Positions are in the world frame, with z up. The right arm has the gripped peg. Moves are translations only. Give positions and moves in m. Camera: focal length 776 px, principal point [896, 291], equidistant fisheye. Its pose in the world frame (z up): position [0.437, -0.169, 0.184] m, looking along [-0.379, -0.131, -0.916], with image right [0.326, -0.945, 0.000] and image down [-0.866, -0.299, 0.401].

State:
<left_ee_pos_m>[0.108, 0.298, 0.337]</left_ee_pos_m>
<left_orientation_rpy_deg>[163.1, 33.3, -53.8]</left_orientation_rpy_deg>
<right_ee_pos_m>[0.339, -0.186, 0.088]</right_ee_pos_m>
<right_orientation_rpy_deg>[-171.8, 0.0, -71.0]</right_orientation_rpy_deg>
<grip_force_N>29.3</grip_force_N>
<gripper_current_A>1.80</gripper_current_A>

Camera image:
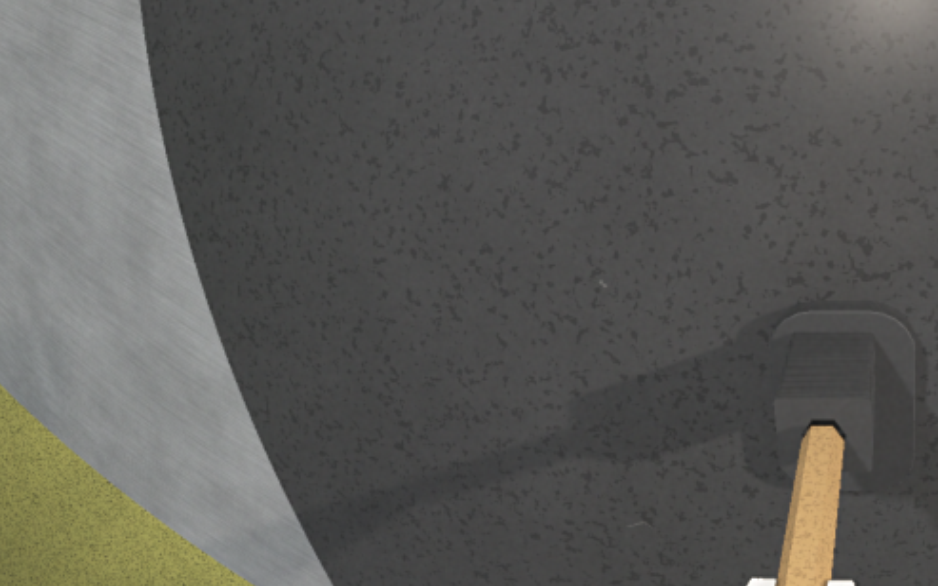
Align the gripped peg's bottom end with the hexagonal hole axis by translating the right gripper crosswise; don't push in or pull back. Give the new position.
[0.339, -0.186, 0.088]

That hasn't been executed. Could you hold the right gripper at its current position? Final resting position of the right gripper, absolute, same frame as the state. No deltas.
[0.339, -0.186, 0.088]

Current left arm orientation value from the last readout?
[163.1, 33.3, -53.8]
